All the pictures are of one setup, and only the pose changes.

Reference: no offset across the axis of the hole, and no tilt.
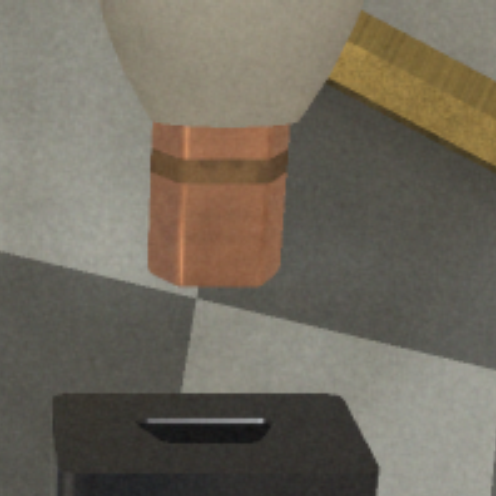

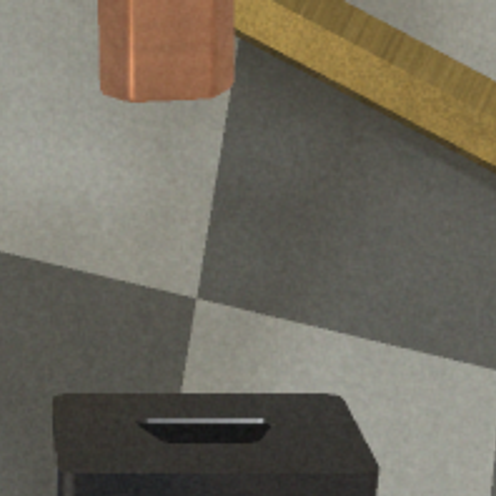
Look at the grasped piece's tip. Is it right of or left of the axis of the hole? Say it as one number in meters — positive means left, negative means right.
0.0026
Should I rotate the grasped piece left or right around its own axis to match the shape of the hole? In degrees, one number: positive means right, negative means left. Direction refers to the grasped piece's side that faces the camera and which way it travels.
0
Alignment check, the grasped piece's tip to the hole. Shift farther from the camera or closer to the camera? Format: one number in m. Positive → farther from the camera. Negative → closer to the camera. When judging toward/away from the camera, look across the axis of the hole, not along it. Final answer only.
-0.0031

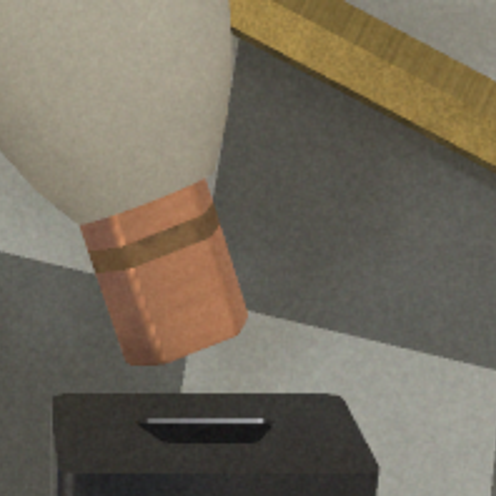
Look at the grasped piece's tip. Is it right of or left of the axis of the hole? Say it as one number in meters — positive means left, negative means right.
0.0009
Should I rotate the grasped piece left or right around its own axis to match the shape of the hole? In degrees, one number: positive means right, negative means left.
-8
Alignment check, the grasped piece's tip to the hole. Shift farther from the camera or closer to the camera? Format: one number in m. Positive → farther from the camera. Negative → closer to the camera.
0.0008

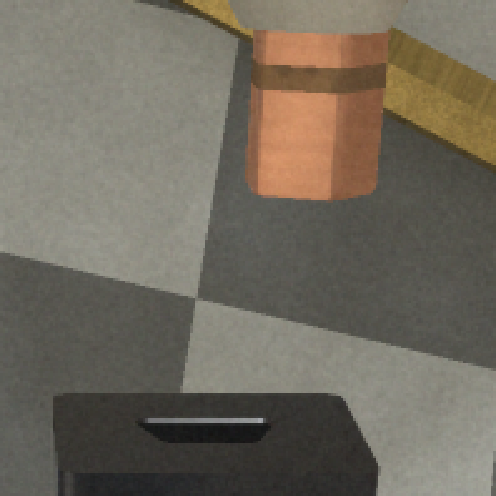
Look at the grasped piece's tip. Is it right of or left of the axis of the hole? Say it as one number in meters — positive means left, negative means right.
-0.0038
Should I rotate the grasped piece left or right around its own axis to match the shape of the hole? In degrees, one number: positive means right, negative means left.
24
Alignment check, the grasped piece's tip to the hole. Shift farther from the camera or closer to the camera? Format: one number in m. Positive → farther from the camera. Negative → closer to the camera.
-0.0019

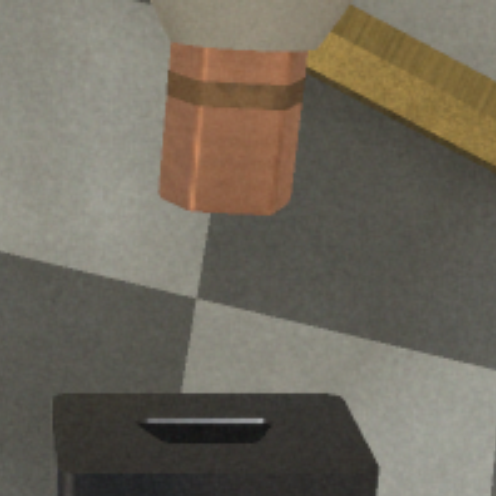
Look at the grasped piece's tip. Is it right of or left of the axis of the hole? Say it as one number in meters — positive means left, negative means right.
-0.0003
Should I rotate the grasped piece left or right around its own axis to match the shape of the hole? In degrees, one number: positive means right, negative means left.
0
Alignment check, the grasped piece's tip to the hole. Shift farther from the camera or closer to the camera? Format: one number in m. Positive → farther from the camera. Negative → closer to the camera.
-0.0016

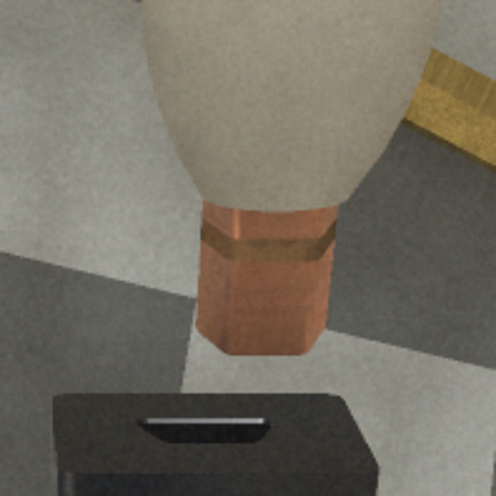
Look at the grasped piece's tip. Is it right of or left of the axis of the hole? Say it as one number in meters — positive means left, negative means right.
-0.0024
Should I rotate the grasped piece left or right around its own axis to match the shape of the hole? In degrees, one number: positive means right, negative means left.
0
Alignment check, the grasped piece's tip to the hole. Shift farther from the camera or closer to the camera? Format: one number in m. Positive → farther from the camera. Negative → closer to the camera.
-0.0007

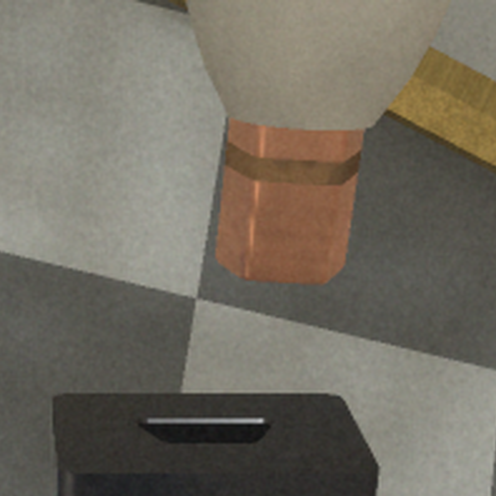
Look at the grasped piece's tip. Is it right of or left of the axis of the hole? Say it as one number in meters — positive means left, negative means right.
-0.0031
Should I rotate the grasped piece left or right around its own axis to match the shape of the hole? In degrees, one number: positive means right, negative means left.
3
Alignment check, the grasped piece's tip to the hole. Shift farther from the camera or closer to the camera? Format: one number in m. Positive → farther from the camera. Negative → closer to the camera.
-0.0026

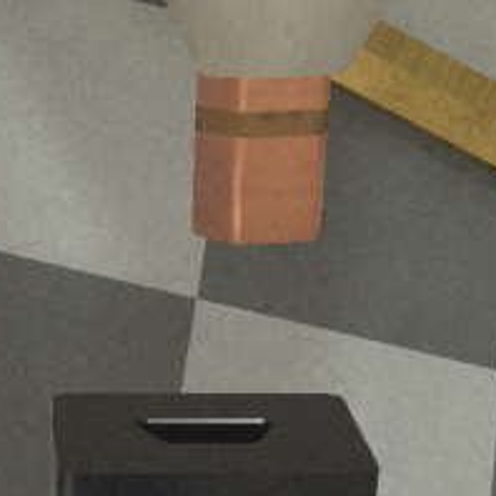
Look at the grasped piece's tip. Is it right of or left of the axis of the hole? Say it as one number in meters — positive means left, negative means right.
-0.0021
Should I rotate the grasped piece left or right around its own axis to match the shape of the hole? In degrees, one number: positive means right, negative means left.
-12
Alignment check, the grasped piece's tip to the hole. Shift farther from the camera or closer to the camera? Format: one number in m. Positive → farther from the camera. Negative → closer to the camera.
0.0001
